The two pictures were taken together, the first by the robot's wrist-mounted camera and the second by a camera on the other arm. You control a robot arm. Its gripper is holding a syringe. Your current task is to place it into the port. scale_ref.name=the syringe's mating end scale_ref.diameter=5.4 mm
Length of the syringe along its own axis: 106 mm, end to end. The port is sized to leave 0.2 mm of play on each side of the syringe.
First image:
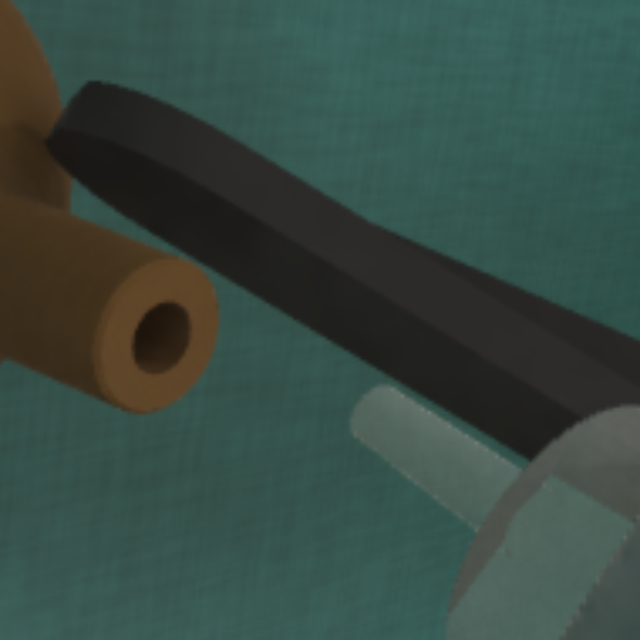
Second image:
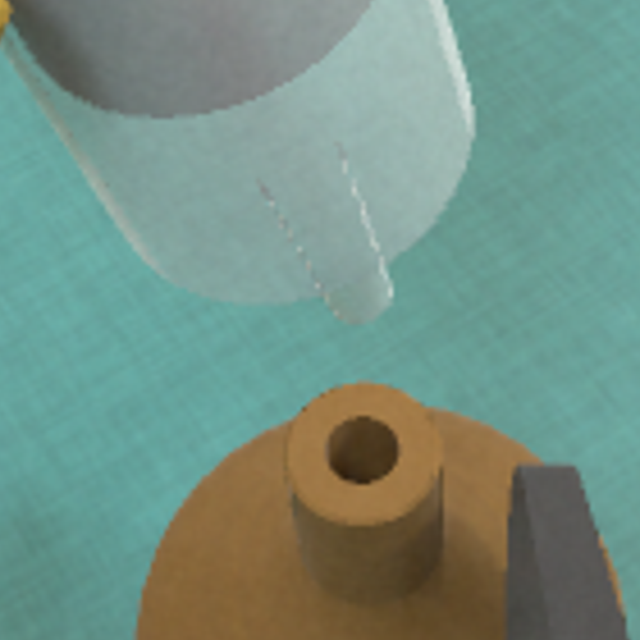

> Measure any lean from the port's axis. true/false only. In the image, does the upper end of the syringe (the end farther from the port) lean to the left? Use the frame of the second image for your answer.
true

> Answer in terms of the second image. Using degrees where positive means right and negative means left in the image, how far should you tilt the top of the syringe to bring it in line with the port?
11°

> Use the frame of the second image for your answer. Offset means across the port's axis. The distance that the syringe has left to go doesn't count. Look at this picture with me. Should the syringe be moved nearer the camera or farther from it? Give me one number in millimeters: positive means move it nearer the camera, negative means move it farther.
+1 mm

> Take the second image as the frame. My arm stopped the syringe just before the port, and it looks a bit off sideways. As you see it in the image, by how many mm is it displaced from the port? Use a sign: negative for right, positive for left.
-1 mm

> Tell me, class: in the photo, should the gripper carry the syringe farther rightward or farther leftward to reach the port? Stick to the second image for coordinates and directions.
It should carry it farther leftward.

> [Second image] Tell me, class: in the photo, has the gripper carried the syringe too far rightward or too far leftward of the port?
It has carried it too far rightward.
